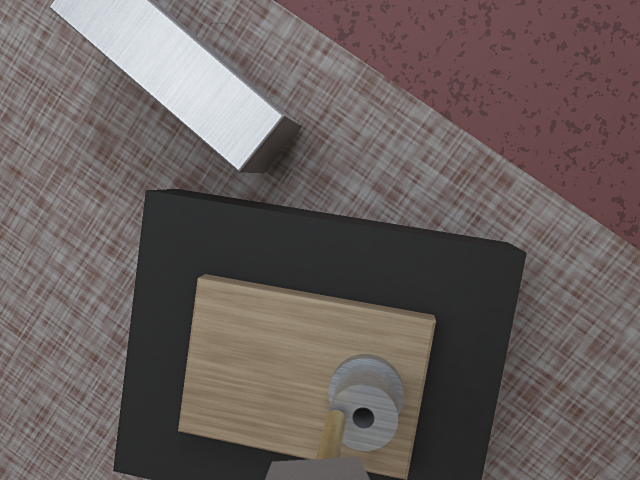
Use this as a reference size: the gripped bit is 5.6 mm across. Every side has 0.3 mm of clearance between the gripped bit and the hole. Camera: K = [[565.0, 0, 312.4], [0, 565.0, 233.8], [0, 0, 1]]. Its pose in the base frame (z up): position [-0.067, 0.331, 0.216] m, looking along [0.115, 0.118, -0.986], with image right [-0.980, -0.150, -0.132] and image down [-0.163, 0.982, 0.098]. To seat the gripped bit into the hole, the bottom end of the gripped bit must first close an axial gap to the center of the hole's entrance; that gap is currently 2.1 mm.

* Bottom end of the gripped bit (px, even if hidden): [336, 418]
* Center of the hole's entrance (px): [363, 417]
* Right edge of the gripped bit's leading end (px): [344, 420]
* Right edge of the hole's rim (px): [374, 420]
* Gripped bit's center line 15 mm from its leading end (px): [331, 443]
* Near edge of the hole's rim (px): [365, 407]
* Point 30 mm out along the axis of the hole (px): [357, 472]
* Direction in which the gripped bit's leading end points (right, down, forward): [0.13, -0.10, 0.99]
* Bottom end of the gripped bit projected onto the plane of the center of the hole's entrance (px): [336, 415]

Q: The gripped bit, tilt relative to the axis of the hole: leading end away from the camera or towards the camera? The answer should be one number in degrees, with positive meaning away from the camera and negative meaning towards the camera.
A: 0

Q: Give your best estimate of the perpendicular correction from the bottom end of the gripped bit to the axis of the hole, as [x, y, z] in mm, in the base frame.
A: [-7.5, -0.9, 0.0]

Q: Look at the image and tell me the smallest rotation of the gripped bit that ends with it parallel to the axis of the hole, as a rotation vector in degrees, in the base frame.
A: [0, 0, 0]

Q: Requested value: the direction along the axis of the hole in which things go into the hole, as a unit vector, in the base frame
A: [0.00, 0.00, -1.00]

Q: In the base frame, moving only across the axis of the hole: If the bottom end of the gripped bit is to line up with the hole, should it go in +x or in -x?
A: -x

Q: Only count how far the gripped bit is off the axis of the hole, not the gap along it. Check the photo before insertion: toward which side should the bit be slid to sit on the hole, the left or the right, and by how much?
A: The right, 7.5 mm

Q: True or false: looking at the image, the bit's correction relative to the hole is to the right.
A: True
